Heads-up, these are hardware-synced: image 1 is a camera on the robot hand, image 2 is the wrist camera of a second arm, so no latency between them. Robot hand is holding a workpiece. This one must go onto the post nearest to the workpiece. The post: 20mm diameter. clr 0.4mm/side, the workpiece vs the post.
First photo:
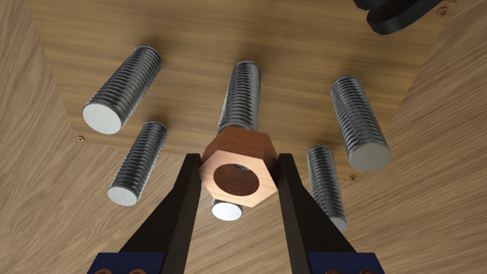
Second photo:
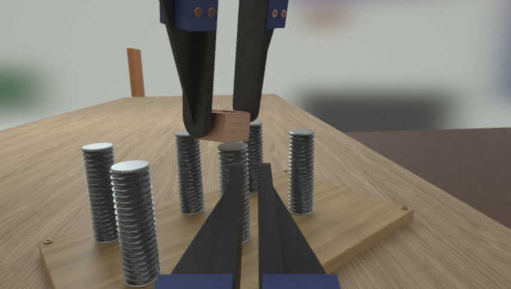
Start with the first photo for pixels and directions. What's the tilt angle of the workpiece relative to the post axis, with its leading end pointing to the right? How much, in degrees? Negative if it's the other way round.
6.0
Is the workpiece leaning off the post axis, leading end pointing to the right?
Yes
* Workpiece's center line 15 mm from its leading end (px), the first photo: (237,177)
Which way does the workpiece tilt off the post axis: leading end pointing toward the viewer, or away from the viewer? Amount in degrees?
Away, 0.1°
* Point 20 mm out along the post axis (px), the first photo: (231,169)
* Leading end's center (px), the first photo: (243,154)
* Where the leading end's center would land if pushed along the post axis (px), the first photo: (244,148)
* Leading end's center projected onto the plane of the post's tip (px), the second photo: (222,144)
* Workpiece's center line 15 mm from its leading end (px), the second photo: (222,114)
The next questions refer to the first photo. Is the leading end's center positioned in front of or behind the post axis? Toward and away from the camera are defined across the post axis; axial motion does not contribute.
Behind
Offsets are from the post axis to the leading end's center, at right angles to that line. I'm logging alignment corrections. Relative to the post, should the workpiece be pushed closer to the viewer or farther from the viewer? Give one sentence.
It should be pushed closer to the viewer.
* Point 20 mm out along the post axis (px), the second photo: (231,113)
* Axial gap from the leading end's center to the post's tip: 4.5 mm
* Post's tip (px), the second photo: (232,144)
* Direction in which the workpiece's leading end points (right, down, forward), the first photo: [0.19, -0.62, 0.76]
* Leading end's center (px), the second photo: (221,137)
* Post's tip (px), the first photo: (236,139)
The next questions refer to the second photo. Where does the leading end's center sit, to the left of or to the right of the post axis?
Left
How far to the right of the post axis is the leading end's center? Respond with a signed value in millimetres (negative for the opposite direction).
-6.8
